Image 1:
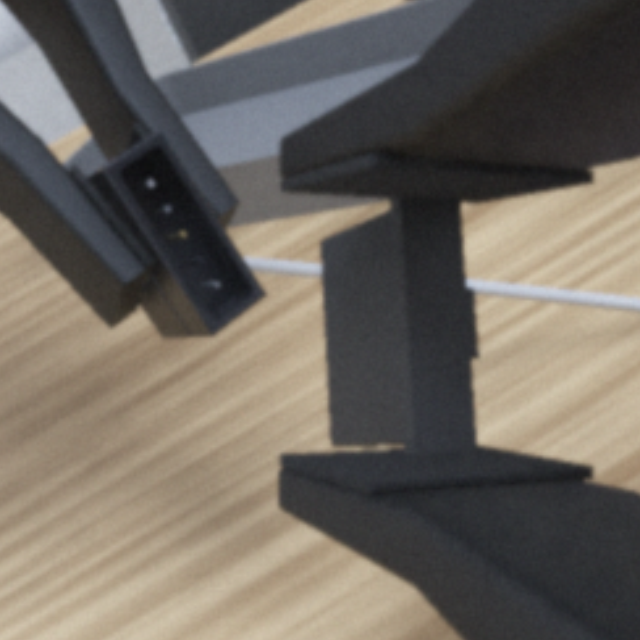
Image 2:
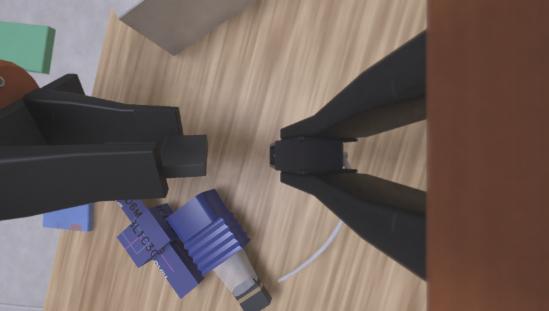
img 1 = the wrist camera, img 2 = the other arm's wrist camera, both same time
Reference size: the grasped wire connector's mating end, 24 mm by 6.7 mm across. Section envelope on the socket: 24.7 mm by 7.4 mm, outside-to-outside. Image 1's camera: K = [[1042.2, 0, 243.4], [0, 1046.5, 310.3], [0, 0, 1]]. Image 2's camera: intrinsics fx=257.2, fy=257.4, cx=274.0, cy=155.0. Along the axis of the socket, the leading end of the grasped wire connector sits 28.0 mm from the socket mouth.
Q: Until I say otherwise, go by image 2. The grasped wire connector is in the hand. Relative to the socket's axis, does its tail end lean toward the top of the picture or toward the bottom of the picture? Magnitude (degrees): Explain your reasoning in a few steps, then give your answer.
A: Leading end at (206,153)
10 mm back along its center line: (183,155)
If it were straight, that would be at (183,153)
The difference has a component of 1.1 px toward the bottom of the picture
At about 2.25 px/mm, that's 1.1 / 2.25 = 0.5 mm
Its tail end leans asin(0.5 / 10) = 3° that way, so its leading end points toward the top of the picture
Answer: 3° down
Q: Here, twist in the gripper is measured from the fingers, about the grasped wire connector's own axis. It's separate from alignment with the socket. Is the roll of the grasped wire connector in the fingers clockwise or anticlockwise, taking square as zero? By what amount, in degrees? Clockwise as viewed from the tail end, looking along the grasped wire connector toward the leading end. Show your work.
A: Across its leading end, its midline runs from (205,147) to (207,159)
Square in the fingers, that would run from (205,147) to (207,159)
So it's rolled about 0°
Answer: 0°
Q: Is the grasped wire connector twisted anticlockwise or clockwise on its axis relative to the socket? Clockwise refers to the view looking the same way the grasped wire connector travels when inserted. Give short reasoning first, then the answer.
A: Across its leading end, its midline runs from (205,147) to (207,159)
Matched to the socket, that would run from (206,146) to (207,161)
So it's rolled about 35° clockwise
Answer: Clockwise
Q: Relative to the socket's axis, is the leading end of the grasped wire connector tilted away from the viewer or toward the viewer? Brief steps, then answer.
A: If it were straight, the grasped wire connector would be seen about 99° from end-on
It's seen about 95° from end-on
Its tail end leans 99 - 95 = 4° toward the viewer, so its leading end points away from the viewer
Answer: Away
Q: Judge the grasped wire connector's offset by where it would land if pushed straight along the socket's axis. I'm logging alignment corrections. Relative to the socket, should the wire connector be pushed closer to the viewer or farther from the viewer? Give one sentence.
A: It should be pushed closer to the viewer.
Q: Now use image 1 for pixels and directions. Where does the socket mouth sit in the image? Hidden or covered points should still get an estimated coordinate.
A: (188,233)
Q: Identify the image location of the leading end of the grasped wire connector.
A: (349,342)
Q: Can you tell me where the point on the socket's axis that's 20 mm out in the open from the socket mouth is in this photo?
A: (244,216)
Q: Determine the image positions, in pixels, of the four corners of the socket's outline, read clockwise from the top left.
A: (116,171), (159,142), (256,292), (216,322)
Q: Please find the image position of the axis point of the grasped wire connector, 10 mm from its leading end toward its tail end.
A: (393,332)
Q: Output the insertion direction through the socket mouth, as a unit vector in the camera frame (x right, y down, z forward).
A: [-0.39, 0.03, 0.92]
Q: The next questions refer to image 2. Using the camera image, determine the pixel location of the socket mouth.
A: (272,155)
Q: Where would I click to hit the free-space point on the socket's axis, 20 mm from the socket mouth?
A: (220,155)
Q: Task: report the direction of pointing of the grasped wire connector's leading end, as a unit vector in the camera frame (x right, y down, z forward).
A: [0.98, -0.05, 0.18]
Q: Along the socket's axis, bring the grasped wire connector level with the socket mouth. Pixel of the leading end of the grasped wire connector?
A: (268,153)
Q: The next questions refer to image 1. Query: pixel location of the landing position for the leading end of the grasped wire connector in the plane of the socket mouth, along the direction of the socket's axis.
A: (254,342)
